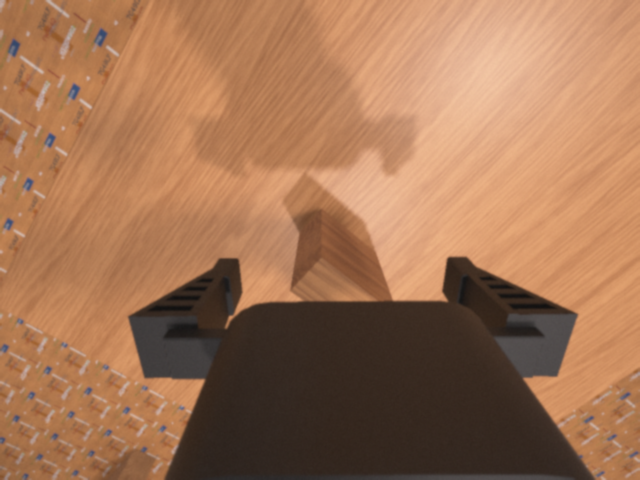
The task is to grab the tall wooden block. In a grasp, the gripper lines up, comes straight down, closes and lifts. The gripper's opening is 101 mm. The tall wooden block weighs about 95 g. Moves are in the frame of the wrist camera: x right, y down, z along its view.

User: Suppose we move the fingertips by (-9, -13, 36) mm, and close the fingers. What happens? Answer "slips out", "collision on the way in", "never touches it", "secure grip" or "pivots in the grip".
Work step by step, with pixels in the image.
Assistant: Open fingertips: (239, 248) and (406, 247)
Their height above the table: 75 mm
Way in: clear.
The fingers overlap it by 17 mm from their tips.
They meet a corner or a slope.
That's too steep for friction to hold.
Answer: slips out

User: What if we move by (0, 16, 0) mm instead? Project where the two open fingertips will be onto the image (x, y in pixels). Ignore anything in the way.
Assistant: (241, 308) and (443, 307)

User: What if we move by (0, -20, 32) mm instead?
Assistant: (253, 237) and (424, 235)

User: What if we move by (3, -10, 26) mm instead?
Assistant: (257, 253) and (432, 252)

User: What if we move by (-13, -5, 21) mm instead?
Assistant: (227, 263) and (407, 262)
